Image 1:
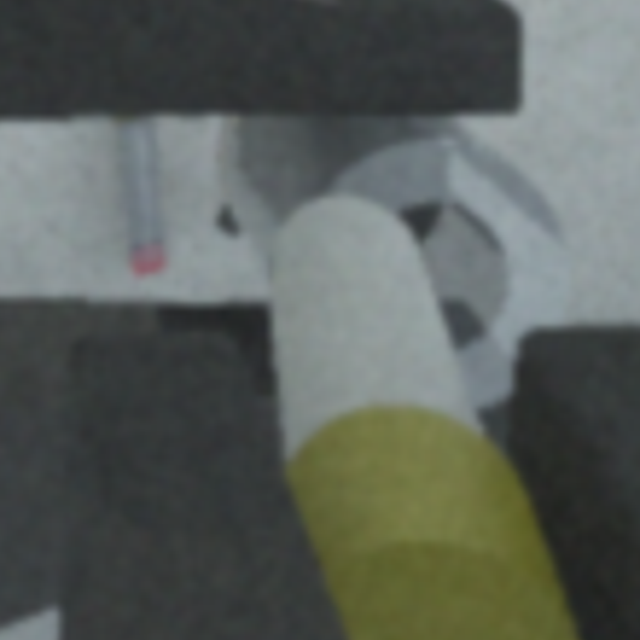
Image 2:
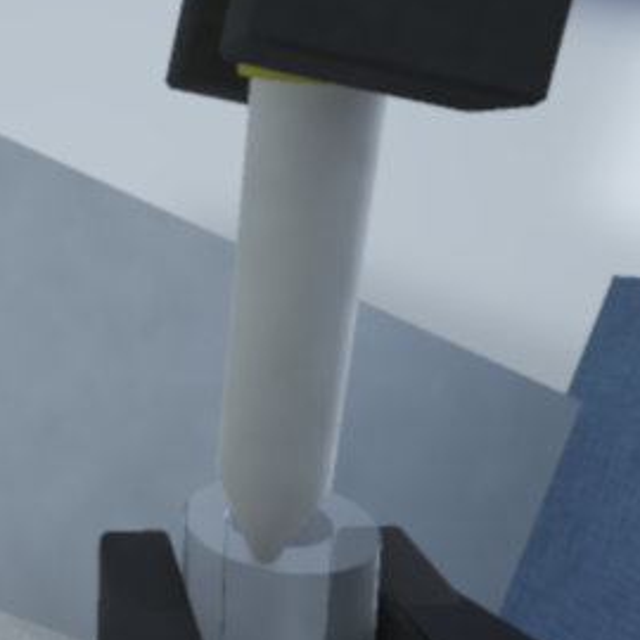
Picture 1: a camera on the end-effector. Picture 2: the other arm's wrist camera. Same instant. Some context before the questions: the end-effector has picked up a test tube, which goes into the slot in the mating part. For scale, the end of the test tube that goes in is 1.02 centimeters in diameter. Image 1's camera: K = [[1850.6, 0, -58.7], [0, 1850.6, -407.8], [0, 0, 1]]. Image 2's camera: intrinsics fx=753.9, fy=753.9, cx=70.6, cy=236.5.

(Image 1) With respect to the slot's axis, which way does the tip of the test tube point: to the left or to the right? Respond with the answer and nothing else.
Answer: right

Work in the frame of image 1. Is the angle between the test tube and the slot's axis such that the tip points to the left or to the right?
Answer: right

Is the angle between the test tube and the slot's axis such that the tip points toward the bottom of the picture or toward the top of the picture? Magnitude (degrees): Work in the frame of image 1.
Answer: 0°

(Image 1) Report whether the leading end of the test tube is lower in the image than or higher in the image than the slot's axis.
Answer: higher

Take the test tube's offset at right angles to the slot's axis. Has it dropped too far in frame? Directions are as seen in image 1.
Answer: No

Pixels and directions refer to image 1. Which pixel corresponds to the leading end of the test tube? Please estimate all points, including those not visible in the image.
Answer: (335, 228)

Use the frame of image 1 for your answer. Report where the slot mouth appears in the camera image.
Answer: (434, 277)

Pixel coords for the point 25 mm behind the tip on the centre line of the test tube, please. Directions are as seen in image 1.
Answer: (365, 366)

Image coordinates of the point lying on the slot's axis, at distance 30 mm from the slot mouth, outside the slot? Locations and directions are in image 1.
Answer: (596, 462)

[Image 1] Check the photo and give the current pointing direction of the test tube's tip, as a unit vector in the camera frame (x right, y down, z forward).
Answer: [0.14, 0.02, 0.99]

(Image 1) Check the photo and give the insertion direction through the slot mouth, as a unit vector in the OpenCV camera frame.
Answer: [-0.04, 0.02, 1.00]

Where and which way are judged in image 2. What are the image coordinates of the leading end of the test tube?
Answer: (263, 554)

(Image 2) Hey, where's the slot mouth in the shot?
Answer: (278, 519)

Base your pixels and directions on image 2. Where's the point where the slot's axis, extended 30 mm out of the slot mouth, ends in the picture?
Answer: (290, 237)

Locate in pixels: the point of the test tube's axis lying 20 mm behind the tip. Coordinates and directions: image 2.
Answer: (285, 366)

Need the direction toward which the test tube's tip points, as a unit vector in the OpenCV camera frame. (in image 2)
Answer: [-0.02, 0.95, 0.31]

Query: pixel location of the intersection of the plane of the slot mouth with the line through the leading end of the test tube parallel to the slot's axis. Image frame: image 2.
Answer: (263, 558)

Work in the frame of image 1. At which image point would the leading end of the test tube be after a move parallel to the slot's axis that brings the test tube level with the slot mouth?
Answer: (334, 226)

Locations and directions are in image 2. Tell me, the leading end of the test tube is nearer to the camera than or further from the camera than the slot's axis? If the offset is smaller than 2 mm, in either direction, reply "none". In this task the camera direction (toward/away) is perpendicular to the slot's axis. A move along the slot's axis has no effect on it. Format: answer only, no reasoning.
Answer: nearer
